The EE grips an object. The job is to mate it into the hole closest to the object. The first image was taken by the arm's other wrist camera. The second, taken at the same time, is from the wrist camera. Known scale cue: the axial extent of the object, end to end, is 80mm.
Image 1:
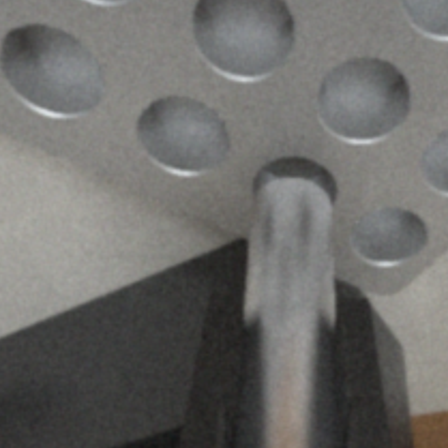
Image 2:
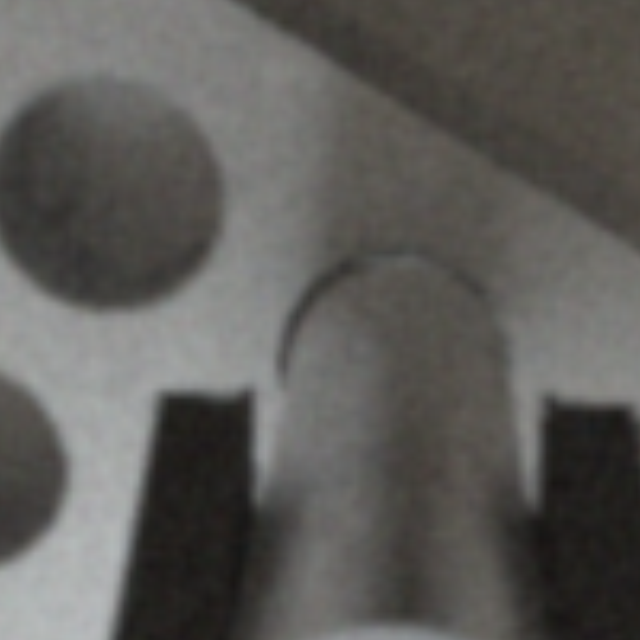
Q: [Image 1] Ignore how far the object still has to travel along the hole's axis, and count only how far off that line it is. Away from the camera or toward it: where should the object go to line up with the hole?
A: Toward it
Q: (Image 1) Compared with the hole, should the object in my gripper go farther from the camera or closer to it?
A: It should go closer to the camera.
